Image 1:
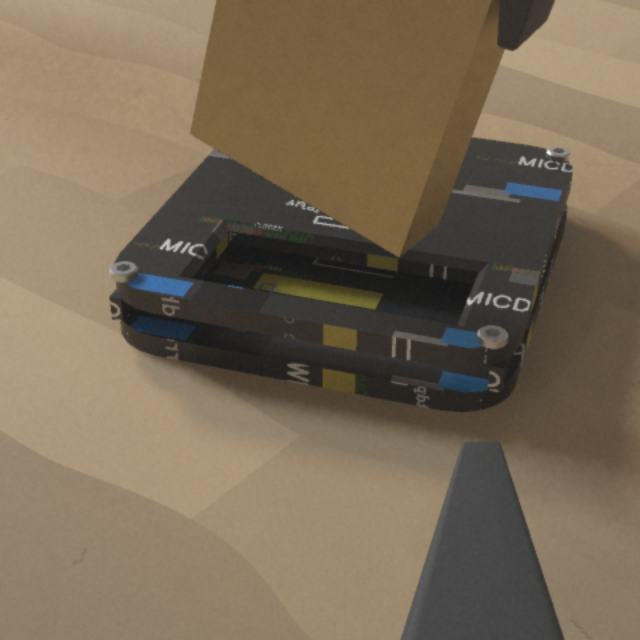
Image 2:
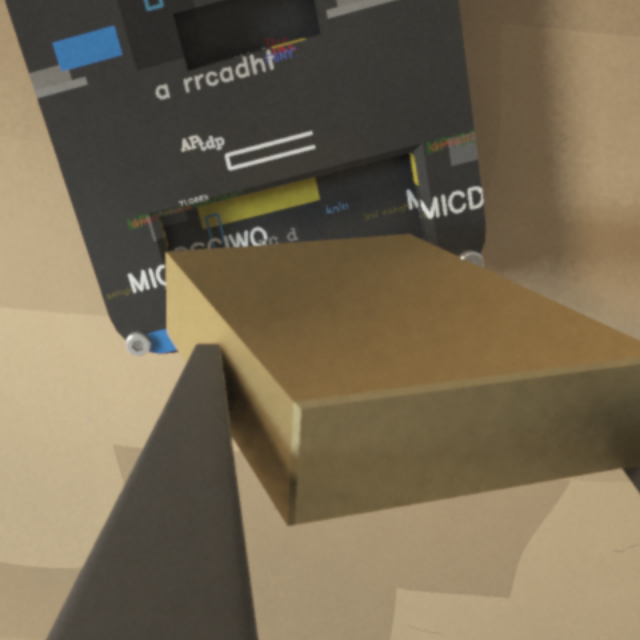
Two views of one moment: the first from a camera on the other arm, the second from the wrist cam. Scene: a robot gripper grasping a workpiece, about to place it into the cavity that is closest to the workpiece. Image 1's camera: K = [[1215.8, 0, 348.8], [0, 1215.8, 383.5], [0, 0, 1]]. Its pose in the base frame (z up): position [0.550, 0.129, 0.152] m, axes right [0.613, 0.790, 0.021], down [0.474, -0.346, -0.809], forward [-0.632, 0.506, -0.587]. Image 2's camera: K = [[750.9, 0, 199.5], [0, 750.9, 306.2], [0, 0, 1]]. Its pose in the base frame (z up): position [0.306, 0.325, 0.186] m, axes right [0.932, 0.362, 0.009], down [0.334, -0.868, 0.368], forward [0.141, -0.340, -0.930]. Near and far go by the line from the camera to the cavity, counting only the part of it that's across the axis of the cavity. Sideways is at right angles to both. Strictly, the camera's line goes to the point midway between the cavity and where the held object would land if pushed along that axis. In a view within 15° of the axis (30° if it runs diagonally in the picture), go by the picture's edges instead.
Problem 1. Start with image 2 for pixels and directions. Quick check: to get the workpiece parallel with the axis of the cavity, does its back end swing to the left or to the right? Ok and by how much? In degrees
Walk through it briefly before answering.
Leading end at (290, 281)
50 mm back along its center line: (401, 370)
If it were straight, that would be at (326, 383)
The difference has a component of 75.3 px to the right
At about 6.11 px/mm, that's 75.3 / 6.11 = 12.3 mm
Its back end leans asin(12.3 / 50) = 14° that way, so its leading end points to the left
=> left, 14°

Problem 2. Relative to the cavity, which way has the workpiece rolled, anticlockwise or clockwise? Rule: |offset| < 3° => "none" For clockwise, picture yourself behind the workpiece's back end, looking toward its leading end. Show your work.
Across its leading end, its midline runs from (288, 316) to (291, 244)
Matched to the cavity, that would run from (297, 314) to (282, 246)
So it's rolled about 15° clockwise
=> clockwise

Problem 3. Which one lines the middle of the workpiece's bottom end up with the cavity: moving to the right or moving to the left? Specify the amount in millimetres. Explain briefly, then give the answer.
Leading end at (290, 281), cavity at (295, 235)
Gap along the axis ≈ 23.8 mm
Pushed straight in, it lands at (278, 250)
Its miss has a component of 21.2 px to the left
Scale that way ≈ 3.95 px/mm
Offset = 21.2 / 3.95 = 5.4 mm
=> right, 5.4 mm

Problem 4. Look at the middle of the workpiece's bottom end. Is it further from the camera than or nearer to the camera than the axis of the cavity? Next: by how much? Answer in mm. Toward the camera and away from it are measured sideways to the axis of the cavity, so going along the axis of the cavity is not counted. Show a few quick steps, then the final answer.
Image 2: leading end at (290, 281), cavity at (295, 235)
Image 1: leading end at (313, 181), cavity at (336, 269)
Let g be the gap along the axis, d the offset away from image 2's camera, and s the offset to the right in image 2
s ≈ -5.4 mm
In image 2 it looks 8.9 mm out along the axis: 0.31 g + 0.95 d + 0.04 s = 8.9
In image 1 it looks 19.9 mm out along the axis: 0.86 g - 0.5 d - 0.07 s = 19.9
Solving: g = 23.8 mm, d = 1.8 mm
=> further, 1.8 mm
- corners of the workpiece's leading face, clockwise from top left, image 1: (193, 136), (236, 113), (433, 227), (397, 256)
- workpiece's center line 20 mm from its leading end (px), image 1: (334, 106)
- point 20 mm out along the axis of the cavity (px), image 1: (337, 194)
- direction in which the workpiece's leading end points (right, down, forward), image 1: [-0.25, 0.72, 0.65]
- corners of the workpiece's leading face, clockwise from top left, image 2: (168, 254), (404, 236), (398, 305), (169, 328)
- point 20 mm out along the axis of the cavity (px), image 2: (306, 260)
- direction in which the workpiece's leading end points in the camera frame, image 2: [-0.26, -0.33, 0.91]
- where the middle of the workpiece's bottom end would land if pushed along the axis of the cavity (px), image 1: (312, 271)
